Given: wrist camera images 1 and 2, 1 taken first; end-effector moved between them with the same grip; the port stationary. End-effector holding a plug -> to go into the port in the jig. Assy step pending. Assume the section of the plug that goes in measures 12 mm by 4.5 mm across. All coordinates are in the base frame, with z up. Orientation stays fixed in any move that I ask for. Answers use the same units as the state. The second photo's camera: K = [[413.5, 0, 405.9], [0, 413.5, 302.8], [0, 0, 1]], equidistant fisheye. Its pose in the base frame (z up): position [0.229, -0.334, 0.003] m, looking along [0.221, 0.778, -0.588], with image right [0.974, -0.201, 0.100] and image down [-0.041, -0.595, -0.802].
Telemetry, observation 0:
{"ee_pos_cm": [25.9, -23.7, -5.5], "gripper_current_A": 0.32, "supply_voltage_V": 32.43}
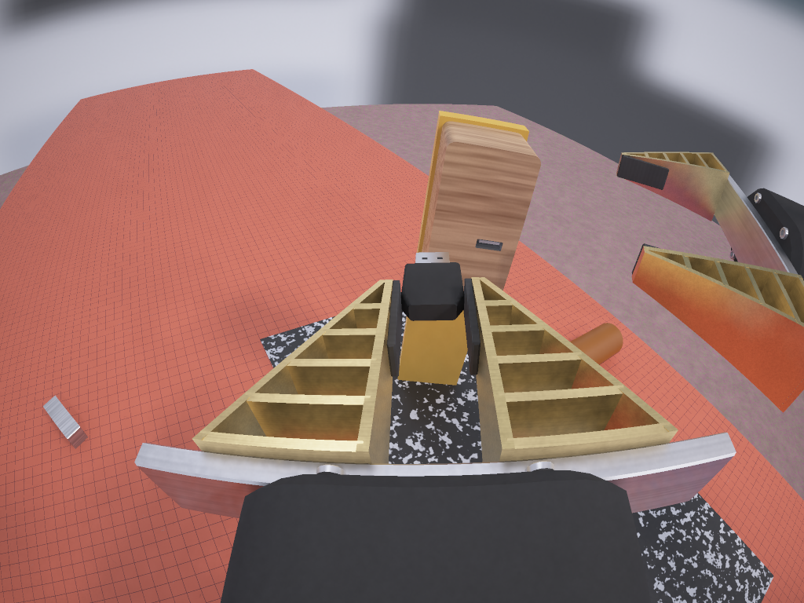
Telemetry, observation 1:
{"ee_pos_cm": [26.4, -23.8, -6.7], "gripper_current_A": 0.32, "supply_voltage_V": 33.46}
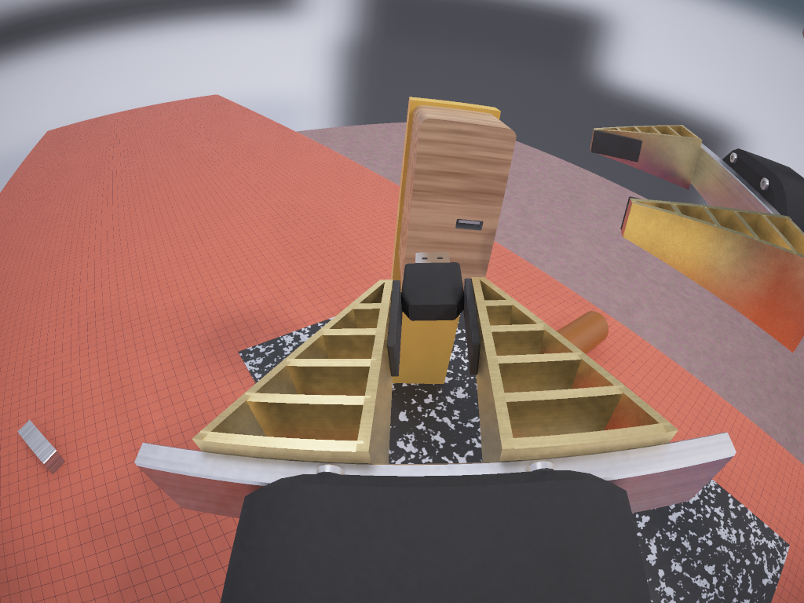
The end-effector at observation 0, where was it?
[25.9, -23.7, -5.5]
